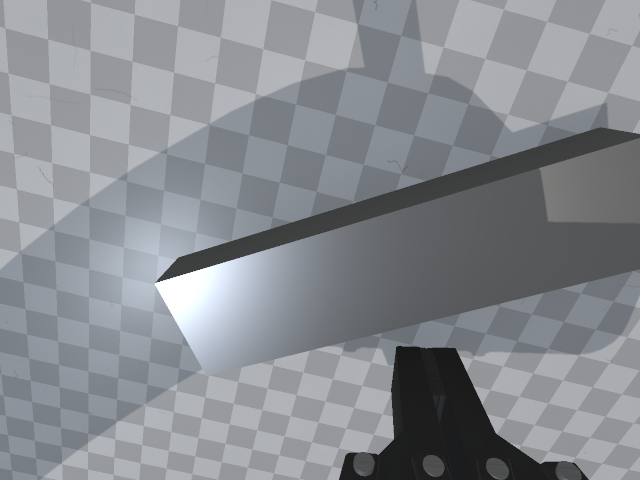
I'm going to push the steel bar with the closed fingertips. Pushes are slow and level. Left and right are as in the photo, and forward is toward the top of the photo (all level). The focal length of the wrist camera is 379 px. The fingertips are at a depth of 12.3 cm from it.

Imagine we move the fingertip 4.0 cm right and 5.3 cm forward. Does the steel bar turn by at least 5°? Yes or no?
Yes

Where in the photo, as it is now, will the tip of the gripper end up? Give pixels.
(592, 218)
